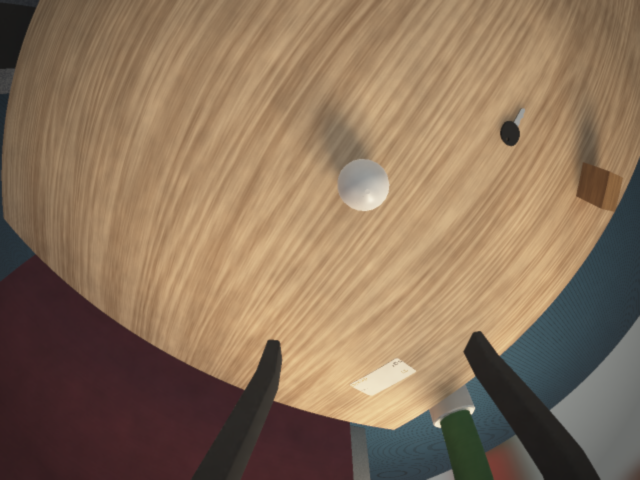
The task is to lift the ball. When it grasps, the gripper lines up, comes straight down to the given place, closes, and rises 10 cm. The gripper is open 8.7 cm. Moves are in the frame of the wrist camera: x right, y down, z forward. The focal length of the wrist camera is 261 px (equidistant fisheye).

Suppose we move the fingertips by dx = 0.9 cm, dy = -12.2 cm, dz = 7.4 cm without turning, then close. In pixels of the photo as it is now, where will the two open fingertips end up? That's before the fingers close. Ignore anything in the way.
[309, 137] and [424, 144]

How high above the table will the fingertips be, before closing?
2.4 cm

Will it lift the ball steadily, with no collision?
No

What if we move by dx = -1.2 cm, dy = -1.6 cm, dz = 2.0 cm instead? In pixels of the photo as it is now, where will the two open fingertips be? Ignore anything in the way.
[263, 304] and [432, 304]

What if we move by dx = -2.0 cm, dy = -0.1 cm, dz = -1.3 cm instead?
[227, 359] and [442, 358]

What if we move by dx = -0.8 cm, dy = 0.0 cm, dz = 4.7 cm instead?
[279, 319] and [418, 318]

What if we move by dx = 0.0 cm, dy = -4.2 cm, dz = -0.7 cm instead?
[275, 256] and [484, 257]
